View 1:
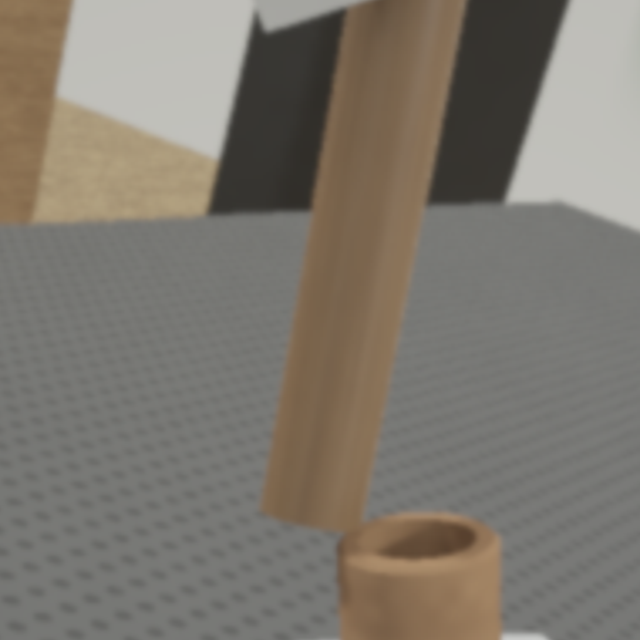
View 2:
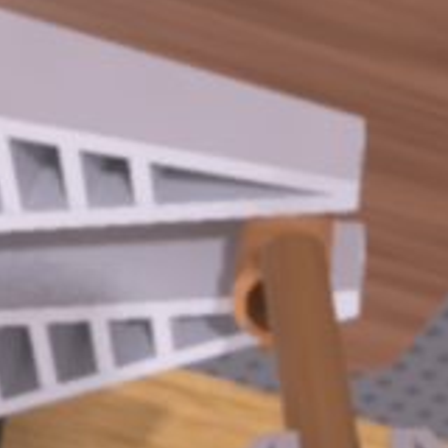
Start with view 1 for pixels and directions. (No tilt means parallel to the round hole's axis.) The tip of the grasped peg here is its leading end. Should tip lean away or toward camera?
away

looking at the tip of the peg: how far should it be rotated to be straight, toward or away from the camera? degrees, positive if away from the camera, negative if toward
+9°

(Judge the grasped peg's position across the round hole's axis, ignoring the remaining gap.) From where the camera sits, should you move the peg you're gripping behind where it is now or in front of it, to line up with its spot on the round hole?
In front

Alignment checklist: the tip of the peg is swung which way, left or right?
left

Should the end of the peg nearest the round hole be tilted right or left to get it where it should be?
right

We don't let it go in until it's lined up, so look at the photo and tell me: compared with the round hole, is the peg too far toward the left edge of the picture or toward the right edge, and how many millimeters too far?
Toward the left edge, 7.1 mm

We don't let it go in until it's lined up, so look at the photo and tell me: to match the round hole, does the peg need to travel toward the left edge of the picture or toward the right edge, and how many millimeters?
Toward the right edge, 7.1 mm
